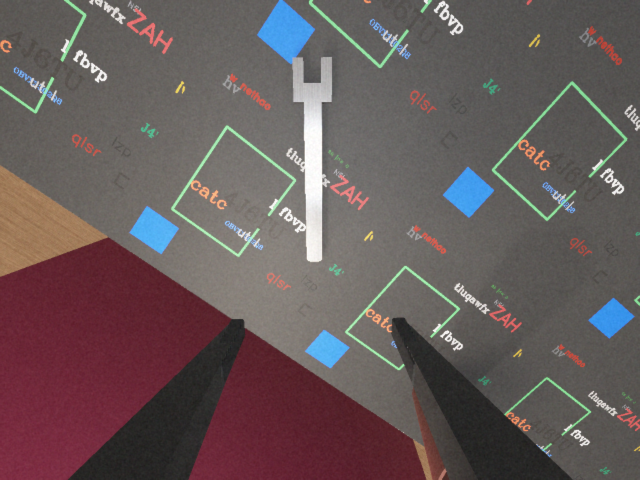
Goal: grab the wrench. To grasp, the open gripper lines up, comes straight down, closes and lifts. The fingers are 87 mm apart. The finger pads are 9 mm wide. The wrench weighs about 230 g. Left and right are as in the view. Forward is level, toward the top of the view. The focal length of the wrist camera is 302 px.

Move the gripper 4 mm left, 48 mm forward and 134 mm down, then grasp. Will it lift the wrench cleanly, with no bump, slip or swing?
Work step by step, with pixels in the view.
Open fingertips: (269, 210) and (358, 209)
Their height above the table: 5 mm
Way in: clear.
The fingers overlap it by 4 mm from their tips.
Width at the pads: 15 mm
Once gripped, the pads press on it head-on.
Weight: about 230 g
Center of mass: (313, 158), 49 mm horizontally from the middle of where it's gripped
The pads can hold that.
Answer: Yes.

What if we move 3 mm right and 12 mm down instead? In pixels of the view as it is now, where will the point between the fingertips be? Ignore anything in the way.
(322, 316)

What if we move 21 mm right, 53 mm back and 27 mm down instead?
(347, 372)

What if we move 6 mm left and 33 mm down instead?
(310, 301)

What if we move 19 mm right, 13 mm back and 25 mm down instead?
(345, 323)

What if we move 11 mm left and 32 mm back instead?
(300, 372)

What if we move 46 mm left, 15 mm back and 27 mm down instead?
(251, 324)

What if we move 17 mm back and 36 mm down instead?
(318, 321)

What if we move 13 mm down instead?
(318, 315)
